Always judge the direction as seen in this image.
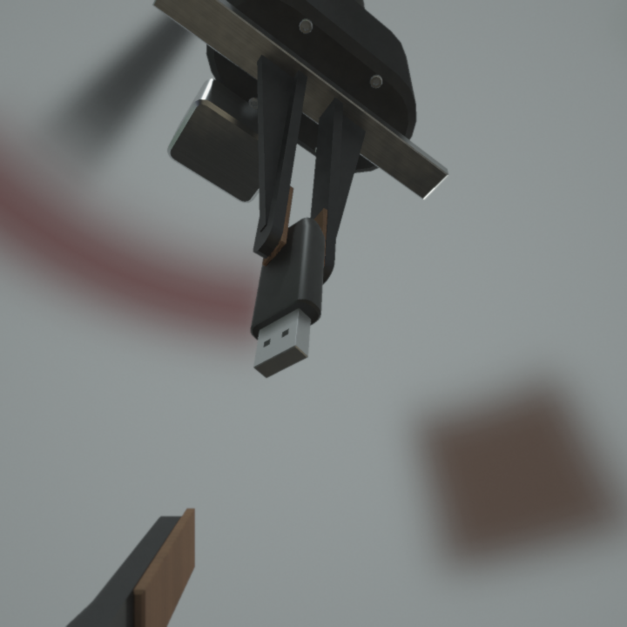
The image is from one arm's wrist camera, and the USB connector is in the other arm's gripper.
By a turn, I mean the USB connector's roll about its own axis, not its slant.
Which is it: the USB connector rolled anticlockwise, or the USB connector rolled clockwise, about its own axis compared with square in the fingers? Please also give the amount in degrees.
clockwise, 16°
